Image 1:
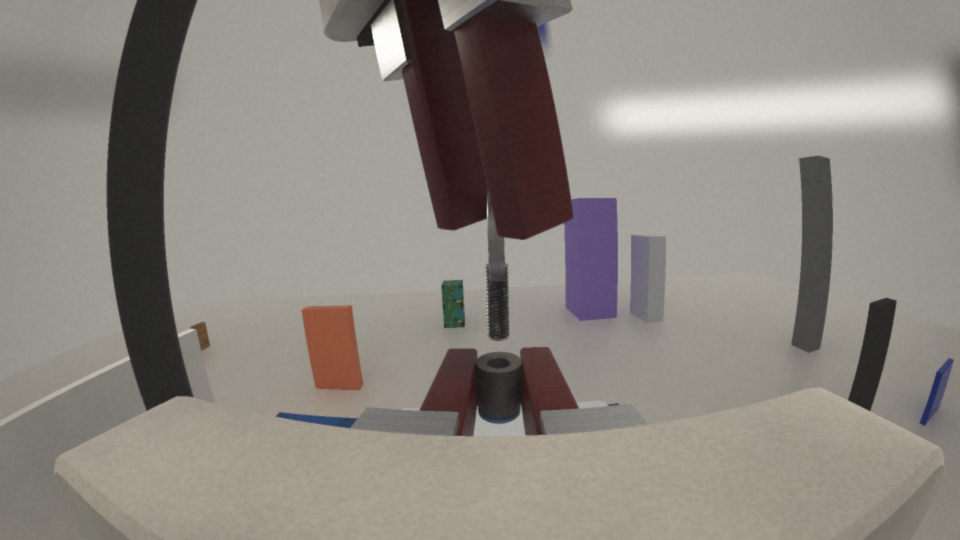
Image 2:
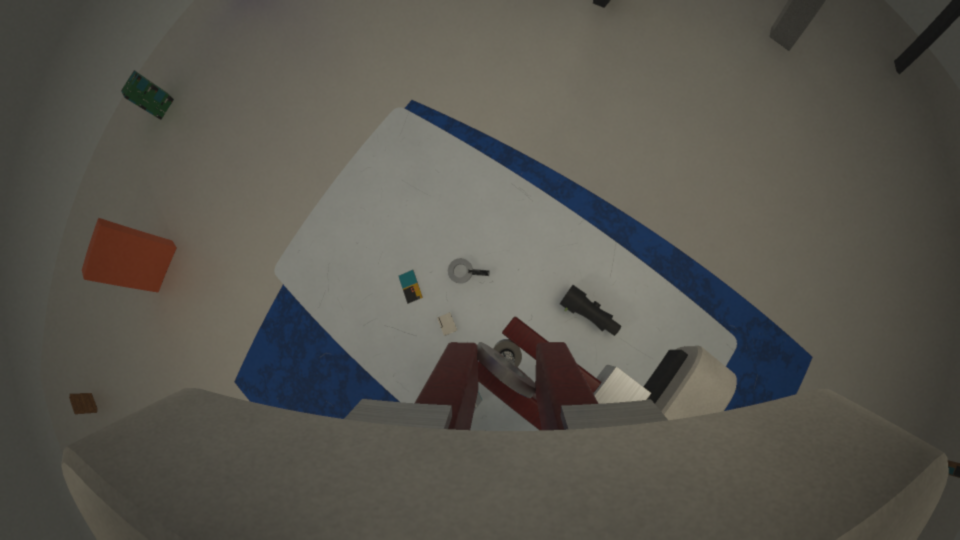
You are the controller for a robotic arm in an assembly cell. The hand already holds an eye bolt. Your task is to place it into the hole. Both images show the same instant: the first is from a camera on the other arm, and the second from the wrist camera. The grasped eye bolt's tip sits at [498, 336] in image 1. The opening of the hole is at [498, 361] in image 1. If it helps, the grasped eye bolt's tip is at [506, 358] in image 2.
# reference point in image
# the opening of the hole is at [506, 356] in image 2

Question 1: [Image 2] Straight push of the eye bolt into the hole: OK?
Yes. It's lined up and straight, so slide it straight in.
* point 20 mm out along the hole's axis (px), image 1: [498, 310]
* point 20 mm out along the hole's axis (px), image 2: [506, 361]
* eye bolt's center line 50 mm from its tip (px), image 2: [505, 375]
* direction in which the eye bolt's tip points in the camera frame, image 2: [0.09, 0.13, 0.99]
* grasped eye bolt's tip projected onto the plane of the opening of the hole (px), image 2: [506, 356]
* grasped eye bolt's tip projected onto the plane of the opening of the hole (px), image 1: [498, 361]

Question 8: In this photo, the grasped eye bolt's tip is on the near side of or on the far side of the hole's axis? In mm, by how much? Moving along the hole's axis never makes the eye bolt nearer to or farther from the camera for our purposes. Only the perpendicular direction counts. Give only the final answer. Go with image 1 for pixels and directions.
0.0 mm
